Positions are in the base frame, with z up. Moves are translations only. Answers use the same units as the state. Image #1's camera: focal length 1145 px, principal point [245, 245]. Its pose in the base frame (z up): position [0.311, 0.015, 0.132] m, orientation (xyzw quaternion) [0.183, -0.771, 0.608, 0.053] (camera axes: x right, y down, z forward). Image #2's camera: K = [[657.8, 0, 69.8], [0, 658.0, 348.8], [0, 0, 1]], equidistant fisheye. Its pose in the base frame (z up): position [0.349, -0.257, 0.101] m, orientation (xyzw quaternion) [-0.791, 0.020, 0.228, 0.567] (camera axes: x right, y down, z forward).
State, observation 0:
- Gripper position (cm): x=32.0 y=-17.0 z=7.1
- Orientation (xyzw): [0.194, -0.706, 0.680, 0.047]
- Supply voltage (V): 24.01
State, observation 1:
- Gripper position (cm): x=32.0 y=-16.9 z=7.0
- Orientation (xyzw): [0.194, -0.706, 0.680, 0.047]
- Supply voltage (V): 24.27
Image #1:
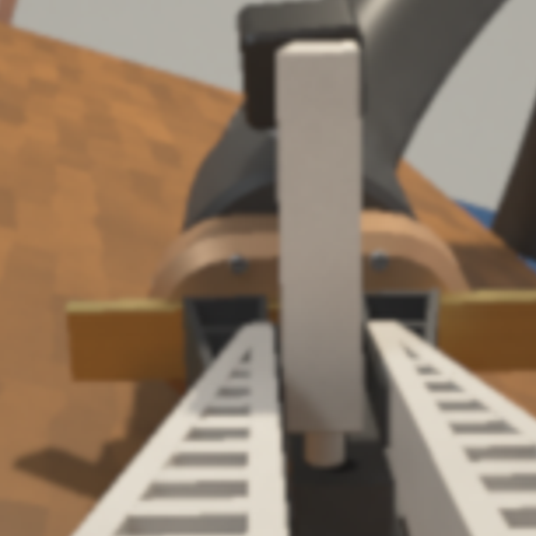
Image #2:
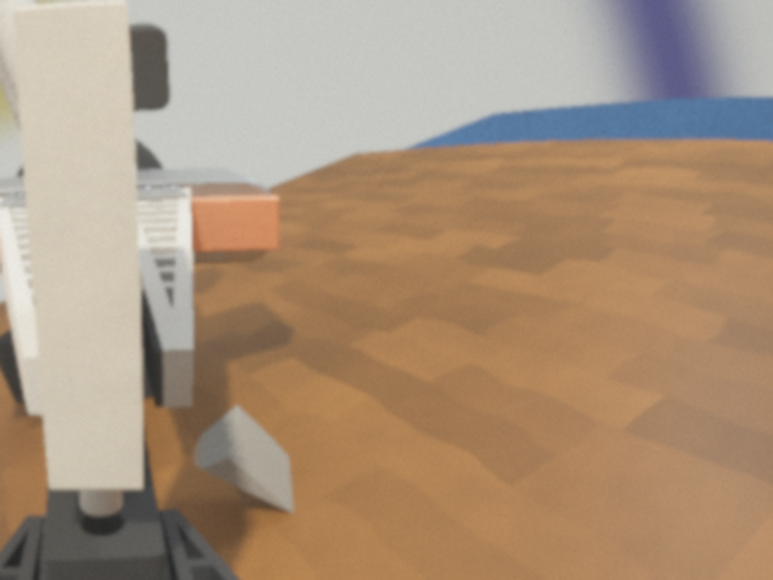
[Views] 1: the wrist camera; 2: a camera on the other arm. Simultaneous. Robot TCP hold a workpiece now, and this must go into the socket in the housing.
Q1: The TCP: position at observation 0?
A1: x=32.0 y=-17.0 z=7.1
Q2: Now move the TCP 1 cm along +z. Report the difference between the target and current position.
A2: x=0.0 y=0.0 z=1.0
